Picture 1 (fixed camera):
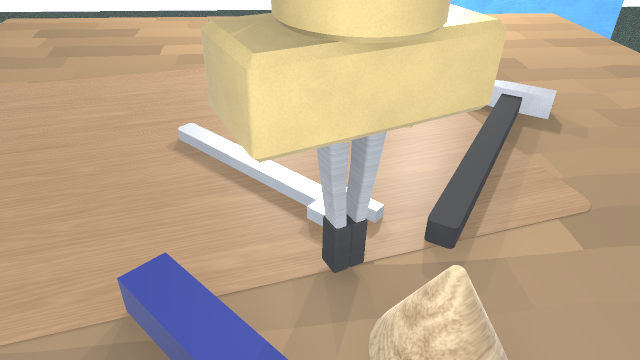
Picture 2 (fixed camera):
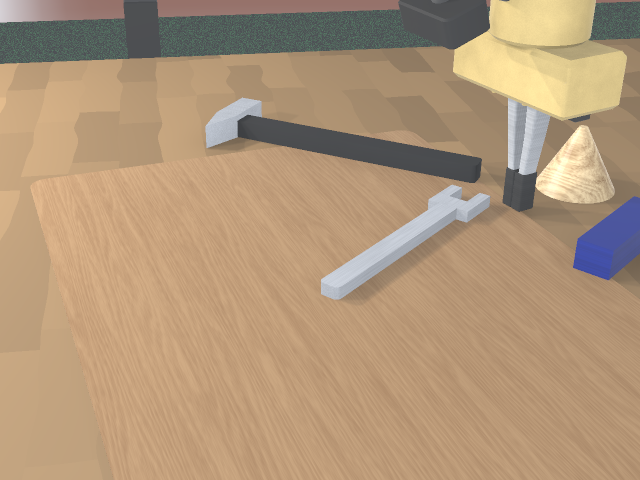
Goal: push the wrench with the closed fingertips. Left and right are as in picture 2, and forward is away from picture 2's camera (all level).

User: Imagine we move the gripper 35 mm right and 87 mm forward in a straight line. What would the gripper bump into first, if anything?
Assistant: The cone
